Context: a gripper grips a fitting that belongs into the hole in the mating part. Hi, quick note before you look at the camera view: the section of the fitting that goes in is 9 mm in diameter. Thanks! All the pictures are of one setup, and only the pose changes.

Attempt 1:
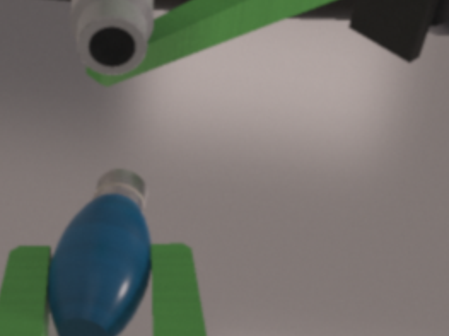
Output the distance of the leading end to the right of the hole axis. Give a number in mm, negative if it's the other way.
1.9
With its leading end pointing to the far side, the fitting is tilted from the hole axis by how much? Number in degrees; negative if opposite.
1
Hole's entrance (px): (112, 47)
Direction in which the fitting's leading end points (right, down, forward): [0.18, -0.73, 0.66]
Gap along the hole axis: 39.2 mm

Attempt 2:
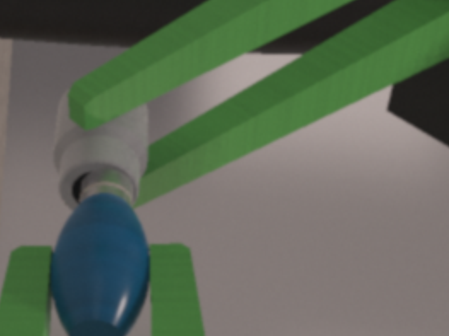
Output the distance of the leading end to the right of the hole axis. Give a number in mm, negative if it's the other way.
1.5
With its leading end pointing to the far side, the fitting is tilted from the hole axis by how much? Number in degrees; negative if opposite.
0
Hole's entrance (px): (98, 191)
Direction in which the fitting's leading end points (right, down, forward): [0.04, -0.74, 0.67]
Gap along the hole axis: 0.2 mm

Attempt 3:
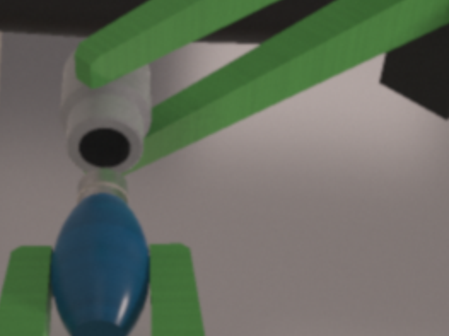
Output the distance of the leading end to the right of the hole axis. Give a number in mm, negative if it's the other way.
0.0
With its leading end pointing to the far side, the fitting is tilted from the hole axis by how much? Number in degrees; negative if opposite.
0
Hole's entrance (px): (104, 148)
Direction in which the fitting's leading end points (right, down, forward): [0.01, -0.74, 0.67]
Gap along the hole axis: 10.5 mm

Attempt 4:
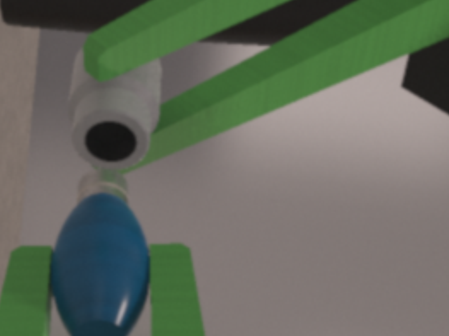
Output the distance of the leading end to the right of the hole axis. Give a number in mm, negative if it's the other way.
-0.5
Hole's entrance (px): (110, 141)
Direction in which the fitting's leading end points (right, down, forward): [0.01, -0.74, 0.67]
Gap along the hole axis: 10.7 mm

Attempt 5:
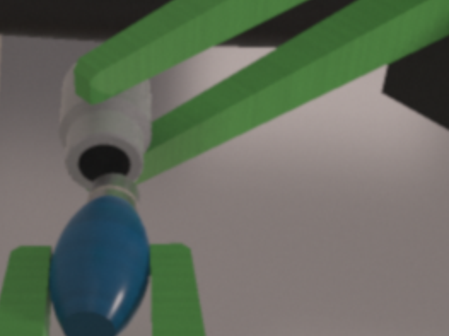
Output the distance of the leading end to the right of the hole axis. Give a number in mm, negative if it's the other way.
2.0
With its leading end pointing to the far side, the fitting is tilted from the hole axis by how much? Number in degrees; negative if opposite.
5
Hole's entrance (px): (104, 164)
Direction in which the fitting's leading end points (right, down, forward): [0.11, -0.68, 0.72]
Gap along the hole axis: 6.5 mm

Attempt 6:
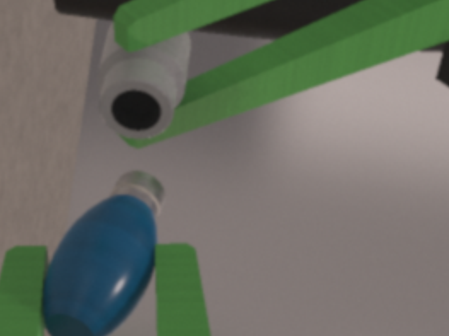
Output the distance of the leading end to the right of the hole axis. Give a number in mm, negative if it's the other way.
3.5
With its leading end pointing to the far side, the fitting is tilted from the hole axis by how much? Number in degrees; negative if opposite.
-2
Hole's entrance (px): (136, 110)
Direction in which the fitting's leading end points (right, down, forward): [0.34, -0.71, 0.62]
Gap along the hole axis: 20.6 mm

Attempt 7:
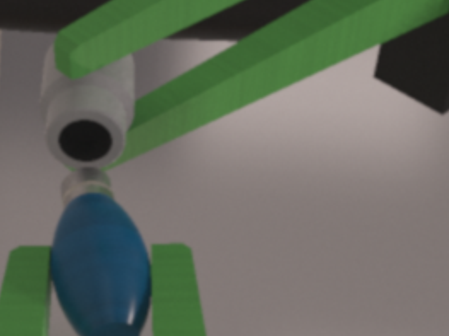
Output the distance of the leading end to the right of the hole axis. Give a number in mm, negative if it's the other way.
0.5
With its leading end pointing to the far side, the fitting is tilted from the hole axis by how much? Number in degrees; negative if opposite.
-1
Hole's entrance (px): (85, 141)
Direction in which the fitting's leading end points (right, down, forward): [-0.15, -0.76, 0.63]
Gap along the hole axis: 7.0 mm

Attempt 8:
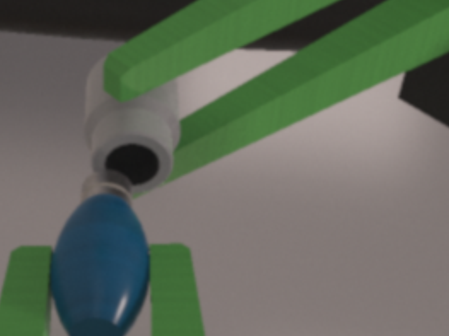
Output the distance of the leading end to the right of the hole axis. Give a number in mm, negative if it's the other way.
-4.3
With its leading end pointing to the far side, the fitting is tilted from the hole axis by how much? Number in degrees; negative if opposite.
1
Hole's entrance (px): (132, 165)
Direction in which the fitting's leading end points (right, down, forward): [0.04, -0.73, 0.68]
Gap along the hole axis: 1.2 mm
